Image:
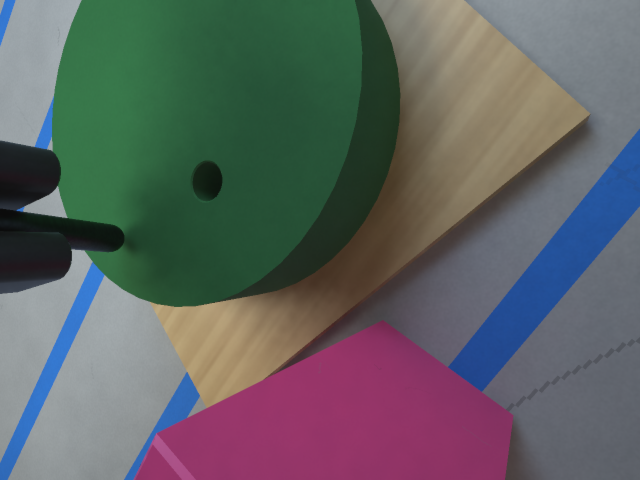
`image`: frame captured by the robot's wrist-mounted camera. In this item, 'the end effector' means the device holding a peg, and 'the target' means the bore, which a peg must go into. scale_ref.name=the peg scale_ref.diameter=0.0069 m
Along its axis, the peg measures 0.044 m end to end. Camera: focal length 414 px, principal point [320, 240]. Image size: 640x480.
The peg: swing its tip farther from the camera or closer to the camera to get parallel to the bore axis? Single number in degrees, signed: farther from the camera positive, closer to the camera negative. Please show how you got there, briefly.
If it were straight, the peg would be seen about 53° from end-on
It's seen about 55° from end-on
Its tail end leans 55 - 53 = 2° farther from the camera, so its tip points closer to the camera
Answer: 2
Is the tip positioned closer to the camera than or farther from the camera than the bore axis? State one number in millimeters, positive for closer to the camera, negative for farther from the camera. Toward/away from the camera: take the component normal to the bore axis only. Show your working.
Tip at [121, 239], bore at [206, 181]
Gap along the axis ≈ 1.5 mm
Pushed straight in, it lands at [126, 239]
Its miss has a component of 74.8 px farther from the camera
Scale that way ≈ 2.99 px/mm
Offset = 74.8 / 2.99 = 25.0 mm
Answer: -25.0
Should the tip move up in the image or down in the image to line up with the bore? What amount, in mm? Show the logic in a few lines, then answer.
Tip at [121, 239], bore at [206, 181]
Gap along the axis ≈ 1.5 mm
Pushed straight in, it lands at [126, 239]
Its miss has a component of 64.3 px down in the image
Scale that way ≈ 4.2 px/mm
Offset = 64.3 / 4.2 = 15.3 mm
Answer: 15.3 mm up
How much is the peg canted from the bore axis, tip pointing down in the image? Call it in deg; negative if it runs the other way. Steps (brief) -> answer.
Tip at [121, 239]
20 mm back along its center line: [34, 229]
If it were straight, that would be at [35, 238]
The difference has a component of 8.6 px up in the image
At about 4.82 px/mm, that's 8.6 / 4.82 = 1.8 mm
Its tail end leans asin(1.8 / 20) = 5° that way, so its tip points down in the image
Answer: 5
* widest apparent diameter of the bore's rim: 39 px
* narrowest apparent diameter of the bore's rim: 29 px
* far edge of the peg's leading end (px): [117, 239]
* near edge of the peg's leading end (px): [125, 240]
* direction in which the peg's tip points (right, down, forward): [0.48, 0.10, 0.87]
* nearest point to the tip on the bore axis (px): [201, 180]
